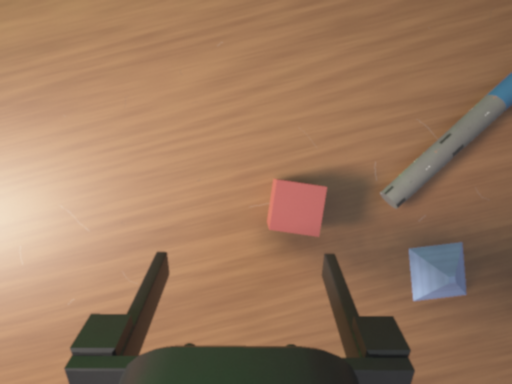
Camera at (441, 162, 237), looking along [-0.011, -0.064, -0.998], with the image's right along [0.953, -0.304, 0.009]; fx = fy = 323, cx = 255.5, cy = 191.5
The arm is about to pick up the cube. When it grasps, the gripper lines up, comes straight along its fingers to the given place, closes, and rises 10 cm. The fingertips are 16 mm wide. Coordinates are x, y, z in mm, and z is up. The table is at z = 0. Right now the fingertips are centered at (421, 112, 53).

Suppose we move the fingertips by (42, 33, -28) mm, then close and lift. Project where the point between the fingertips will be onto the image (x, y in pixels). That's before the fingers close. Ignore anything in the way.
(292, 184)

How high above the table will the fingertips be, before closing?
24 mm

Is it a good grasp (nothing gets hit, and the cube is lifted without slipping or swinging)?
Yes

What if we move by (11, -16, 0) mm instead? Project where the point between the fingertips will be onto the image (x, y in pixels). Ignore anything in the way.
(272, 283)

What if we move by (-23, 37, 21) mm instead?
(179, 220)

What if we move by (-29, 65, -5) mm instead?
(165, 170)

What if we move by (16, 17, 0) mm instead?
(263, 225)
